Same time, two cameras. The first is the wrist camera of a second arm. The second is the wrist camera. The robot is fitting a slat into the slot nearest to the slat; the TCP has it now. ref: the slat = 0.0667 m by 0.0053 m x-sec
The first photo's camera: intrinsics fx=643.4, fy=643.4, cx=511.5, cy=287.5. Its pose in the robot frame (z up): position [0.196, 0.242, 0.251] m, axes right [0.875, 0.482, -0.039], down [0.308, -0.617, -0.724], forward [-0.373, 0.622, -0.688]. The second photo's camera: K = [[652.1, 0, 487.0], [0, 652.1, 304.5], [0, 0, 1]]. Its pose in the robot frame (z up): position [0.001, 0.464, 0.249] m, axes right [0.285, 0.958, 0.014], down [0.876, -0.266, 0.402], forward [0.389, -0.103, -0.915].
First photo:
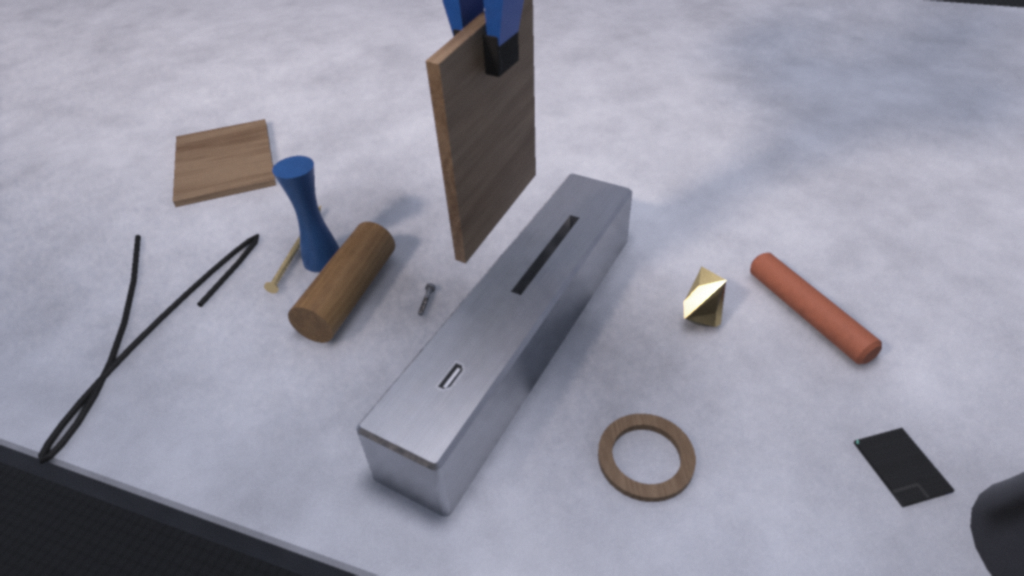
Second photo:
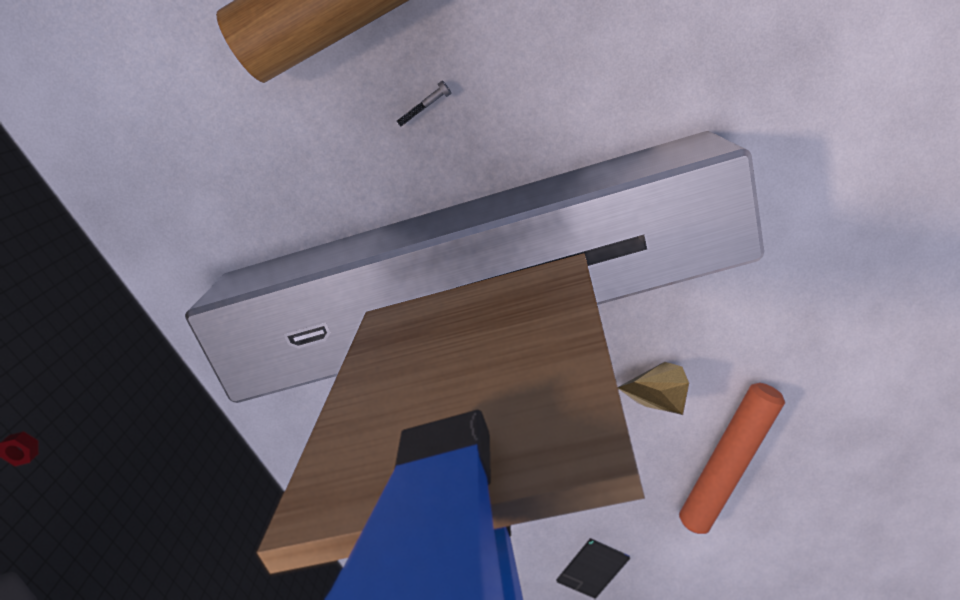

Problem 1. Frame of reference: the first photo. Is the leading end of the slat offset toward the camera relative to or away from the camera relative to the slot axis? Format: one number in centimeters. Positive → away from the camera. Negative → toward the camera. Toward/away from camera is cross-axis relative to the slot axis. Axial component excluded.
-1.36
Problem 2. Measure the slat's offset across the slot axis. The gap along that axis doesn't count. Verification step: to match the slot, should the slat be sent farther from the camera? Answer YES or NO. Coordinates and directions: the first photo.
YES
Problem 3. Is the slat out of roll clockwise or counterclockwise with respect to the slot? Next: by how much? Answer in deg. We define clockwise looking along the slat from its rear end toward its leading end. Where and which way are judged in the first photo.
0.7° counterclockwise
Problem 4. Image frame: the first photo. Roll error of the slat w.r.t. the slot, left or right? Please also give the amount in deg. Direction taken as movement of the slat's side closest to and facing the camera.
0.7° right
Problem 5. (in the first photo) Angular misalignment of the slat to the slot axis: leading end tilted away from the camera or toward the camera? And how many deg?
4.3° away
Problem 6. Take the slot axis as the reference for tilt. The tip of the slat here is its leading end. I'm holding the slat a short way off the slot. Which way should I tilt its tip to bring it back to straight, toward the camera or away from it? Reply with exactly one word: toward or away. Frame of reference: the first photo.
toward
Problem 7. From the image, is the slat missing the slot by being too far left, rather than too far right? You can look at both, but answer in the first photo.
Yes
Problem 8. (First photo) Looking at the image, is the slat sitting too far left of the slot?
Yes
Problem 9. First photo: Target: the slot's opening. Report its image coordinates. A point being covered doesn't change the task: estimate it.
(547, 252)
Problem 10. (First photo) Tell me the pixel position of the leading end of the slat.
(498, 215)
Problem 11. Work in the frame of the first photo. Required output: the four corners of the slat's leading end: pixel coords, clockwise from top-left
(526, 172), (536, 175), (465, 264), (455, 260)
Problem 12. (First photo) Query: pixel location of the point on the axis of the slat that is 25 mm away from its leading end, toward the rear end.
(494, 170)
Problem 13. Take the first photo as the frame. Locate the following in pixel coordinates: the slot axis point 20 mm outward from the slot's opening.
(547, 221)
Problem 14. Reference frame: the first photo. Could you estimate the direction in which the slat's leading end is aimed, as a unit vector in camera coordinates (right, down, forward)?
[0.04, 0.67, 0.74]
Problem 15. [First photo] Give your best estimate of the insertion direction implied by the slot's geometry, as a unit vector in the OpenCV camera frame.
[0.04, 0.72, 0.69]
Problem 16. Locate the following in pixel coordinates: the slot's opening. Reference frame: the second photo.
(550, 268)
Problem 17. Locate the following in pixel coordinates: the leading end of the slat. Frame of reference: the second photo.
(474, 290)
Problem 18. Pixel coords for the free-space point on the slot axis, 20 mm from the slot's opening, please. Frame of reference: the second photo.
(556, 290)
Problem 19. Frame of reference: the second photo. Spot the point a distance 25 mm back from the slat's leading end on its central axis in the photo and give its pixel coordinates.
(469, 332)
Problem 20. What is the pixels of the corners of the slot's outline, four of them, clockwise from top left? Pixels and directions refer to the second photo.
(455, 287), (644, 234), (647, 249), (460, 301)
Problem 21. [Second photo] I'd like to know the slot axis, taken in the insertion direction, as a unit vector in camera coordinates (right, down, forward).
[-0.01, -0.40, 0.92]
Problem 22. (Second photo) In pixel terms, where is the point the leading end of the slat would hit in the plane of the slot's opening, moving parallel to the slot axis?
(475, 251)
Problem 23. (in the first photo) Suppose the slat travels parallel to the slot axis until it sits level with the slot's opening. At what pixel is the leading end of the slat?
(502, 271)
